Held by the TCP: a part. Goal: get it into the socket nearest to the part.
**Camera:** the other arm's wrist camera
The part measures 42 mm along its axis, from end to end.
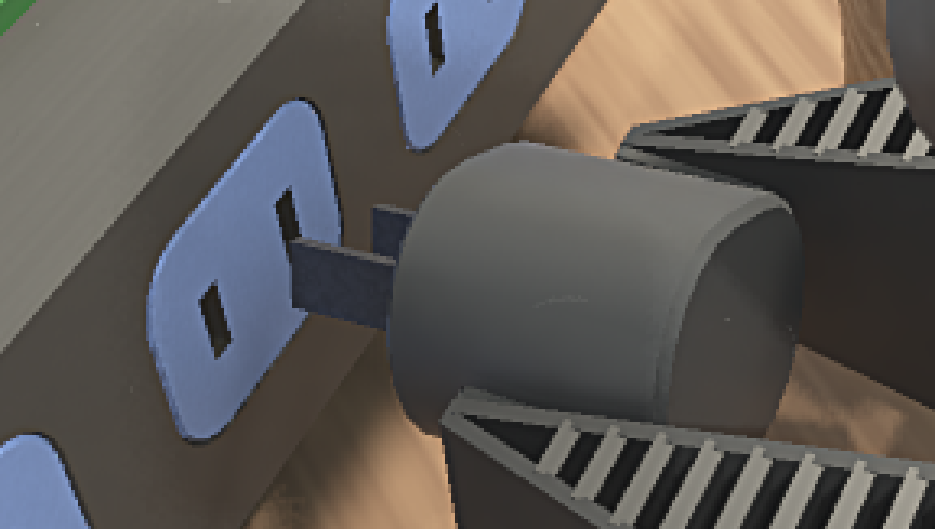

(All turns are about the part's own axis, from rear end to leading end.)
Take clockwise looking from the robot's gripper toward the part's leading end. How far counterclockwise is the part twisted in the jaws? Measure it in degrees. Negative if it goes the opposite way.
-25
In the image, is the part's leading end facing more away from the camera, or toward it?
away
